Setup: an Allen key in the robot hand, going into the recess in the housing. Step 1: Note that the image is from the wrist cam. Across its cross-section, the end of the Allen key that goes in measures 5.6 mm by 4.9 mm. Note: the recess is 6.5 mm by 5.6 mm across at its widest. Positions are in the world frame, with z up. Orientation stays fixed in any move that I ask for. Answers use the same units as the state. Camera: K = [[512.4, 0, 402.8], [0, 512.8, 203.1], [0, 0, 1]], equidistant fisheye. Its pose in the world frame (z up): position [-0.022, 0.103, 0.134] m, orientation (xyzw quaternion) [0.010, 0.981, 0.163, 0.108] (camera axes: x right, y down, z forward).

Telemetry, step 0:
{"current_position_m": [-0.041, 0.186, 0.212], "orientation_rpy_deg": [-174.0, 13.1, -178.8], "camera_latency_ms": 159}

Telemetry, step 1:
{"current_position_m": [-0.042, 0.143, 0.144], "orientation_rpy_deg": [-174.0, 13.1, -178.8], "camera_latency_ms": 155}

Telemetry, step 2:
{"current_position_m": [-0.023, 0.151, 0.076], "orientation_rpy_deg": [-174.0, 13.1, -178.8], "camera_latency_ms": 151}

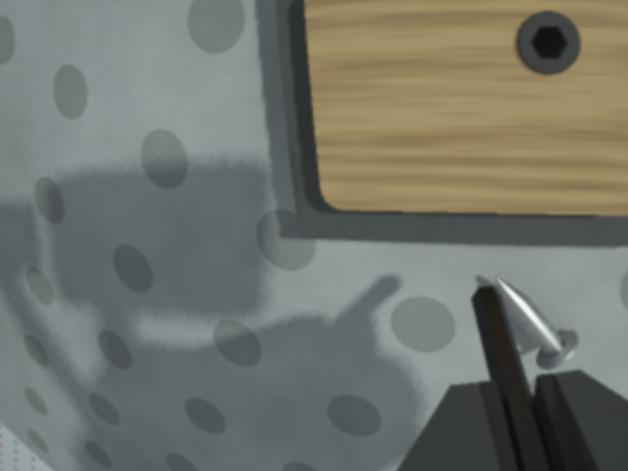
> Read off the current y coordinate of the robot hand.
0.151 m
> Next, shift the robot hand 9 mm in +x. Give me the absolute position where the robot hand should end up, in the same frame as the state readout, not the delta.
[-0.014, 0.151, 0.076]
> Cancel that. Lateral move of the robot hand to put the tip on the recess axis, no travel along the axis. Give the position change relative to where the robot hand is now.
[-0.011, -0.045, 0.000]
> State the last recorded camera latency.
151 ms
